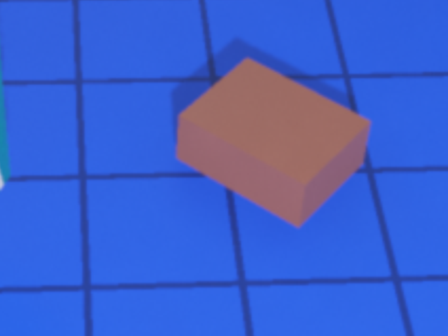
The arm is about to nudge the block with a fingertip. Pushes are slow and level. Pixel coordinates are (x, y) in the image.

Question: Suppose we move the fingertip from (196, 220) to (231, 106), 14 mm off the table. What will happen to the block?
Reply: It slides, and turns clockwise by about 45° (seen from above).
